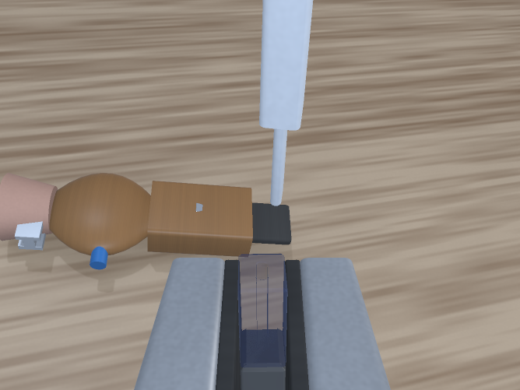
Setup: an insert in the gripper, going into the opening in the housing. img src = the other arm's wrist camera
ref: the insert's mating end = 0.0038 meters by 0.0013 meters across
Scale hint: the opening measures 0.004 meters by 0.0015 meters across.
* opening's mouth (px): x=262, y=270
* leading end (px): x=276, y=195
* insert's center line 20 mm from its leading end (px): x=286, y=43
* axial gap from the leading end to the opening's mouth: 11 mm
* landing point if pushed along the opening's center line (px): x=275, y=268
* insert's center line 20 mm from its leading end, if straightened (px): x=278, y=25
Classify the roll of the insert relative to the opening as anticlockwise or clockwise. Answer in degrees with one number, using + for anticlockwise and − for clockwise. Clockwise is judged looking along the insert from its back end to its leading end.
-8
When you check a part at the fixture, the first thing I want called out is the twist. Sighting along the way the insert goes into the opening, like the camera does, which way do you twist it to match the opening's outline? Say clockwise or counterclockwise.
counterclockwise
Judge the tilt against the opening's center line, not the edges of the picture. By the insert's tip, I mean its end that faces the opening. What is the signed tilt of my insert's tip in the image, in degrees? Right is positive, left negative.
-2°
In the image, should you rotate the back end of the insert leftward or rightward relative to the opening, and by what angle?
Leftward, 2°
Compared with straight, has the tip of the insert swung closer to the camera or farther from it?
farther
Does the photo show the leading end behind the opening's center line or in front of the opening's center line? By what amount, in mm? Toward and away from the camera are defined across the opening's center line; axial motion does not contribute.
0 mm
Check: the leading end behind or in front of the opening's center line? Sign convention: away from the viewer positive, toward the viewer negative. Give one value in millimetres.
0
